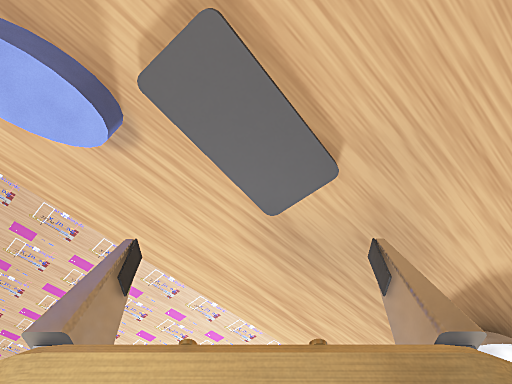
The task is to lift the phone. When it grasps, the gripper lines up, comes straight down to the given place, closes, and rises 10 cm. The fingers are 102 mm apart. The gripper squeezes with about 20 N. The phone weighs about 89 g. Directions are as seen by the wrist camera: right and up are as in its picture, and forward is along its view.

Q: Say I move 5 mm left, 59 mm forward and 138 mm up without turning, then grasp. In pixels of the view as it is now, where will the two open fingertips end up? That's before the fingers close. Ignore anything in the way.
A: [165, 12] and [328, 12]

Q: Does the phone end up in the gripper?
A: No.
